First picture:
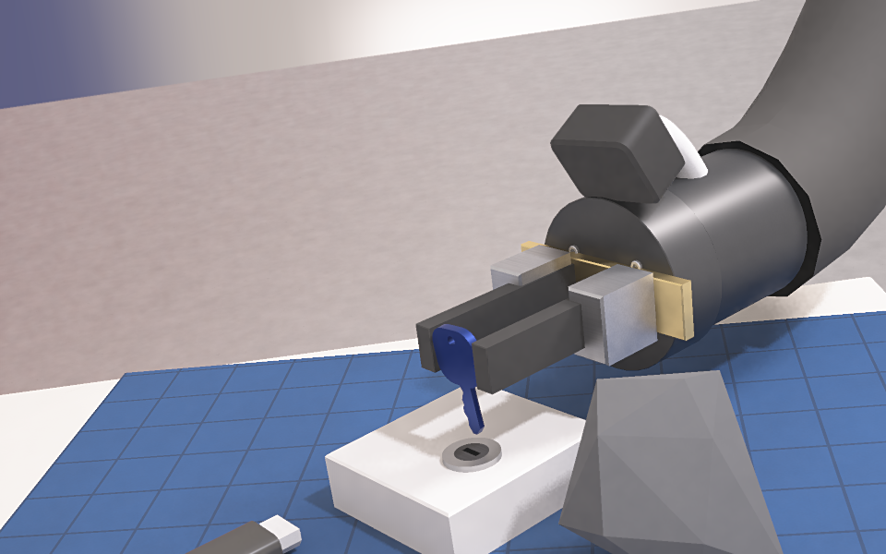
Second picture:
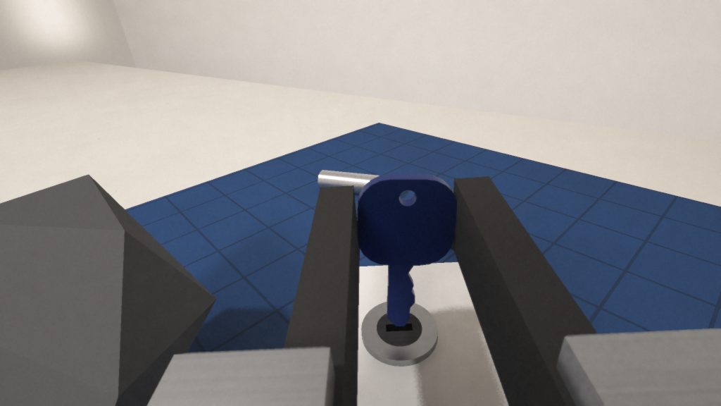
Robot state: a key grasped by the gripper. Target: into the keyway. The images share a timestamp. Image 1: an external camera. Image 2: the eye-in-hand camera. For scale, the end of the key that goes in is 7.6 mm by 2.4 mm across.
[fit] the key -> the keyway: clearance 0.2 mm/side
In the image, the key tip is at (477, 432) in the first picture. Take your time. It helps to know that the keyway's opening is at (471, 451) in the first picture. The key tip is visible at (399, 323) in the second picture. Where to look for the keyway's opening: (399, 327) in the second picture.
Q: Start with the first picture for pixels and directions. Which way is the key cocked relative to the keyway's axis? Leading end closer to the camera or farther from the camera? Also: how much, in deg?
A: Closer, 1°
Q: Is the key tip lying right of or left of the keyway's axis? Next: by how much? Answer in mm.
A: Right, 3.3 mm
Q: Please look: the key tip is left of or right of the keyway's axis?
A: Right
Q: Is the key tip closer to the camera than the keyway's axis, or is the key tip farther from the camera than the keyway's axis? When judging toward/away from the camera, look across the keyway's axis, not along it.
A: Farther
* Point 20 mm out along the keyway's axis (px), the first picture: (464, 404)
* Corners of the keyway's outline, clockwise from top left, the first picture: (462, 450), (467, 447), (481, 453), (475, 456)
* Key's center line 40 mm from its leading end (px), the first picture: (454, 337)
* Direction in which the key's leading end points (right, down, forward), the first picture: [0.22, 0.92, 0.33]
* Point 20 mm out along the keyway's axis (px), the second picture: (398, 275)
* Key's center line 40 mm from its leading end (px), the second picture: (407, 193)
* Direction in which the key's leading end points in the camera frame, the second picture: [0.00, 0.91, 0.42]
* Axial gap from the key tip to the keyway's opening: 6.4 mm
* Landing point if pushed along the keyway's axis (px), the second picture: (400, 338)
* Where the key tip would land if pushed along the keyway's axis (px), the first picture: (479, 447)
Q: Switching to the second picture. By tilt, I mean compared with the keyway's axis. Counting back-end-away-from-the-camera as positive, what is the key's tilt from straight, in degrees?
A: 4 degrees
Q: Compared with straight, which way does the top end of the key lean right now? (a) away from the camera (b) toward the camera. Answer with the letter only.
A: a
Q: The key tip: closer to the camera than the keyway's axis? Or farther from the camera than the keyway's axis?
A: Closer
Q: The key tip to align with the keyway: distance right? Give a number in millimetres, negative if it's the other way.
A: -0.2
